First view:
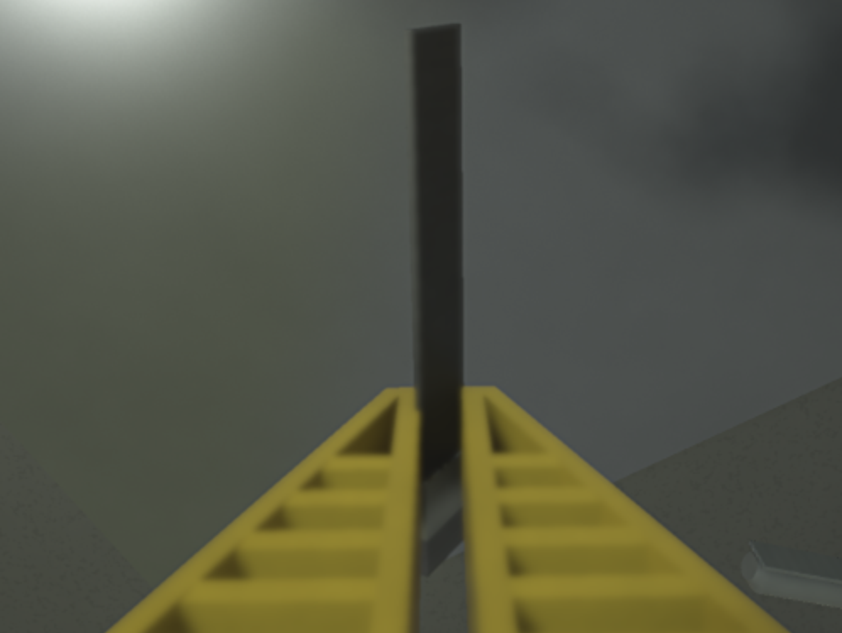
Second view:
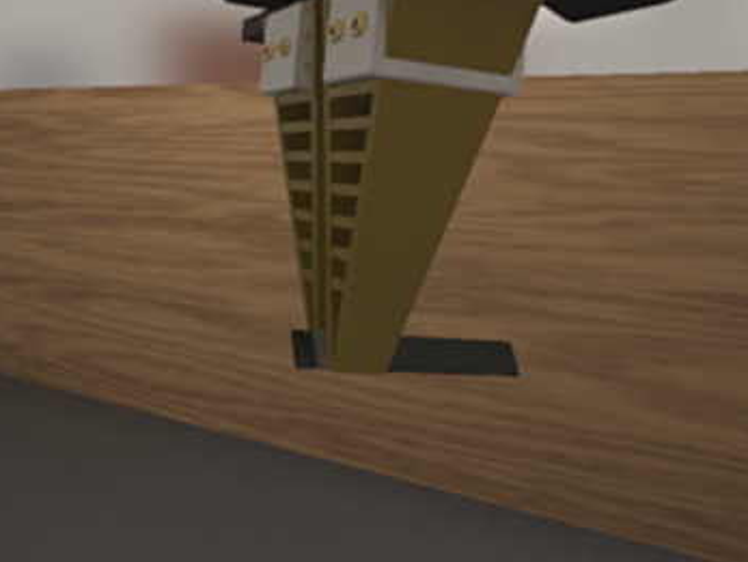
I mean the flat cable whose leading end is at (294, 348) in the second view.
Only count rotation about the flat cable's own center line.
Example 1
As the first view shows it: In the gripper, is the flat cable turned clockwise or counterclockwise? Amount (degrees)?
32° clockwise

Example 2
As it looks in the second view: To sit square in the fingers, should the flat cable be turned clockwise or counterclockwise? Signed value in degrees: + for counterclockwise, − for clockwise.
-32
